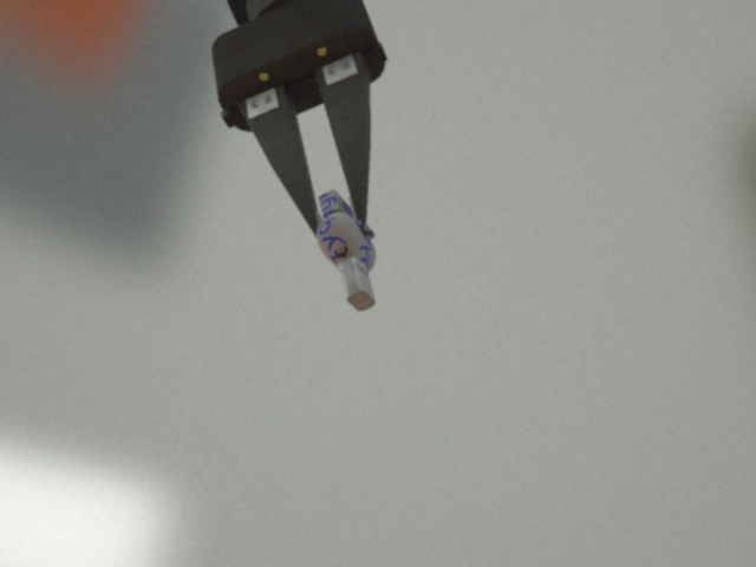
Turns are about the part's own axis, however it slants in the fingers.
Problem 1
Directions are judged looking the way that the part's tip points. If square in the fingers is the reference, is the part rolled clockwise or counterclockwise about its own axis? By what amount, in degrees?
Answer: Clockwise, 10°

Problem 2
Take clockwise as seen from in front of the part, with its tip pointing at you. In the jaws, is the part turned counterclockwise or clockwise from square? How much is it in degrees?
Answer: Counterclockwise, 10°

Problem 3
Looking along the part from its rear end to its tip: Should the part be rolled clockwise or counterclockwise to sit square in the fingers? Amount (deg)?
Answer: Counterclockwise, 10°
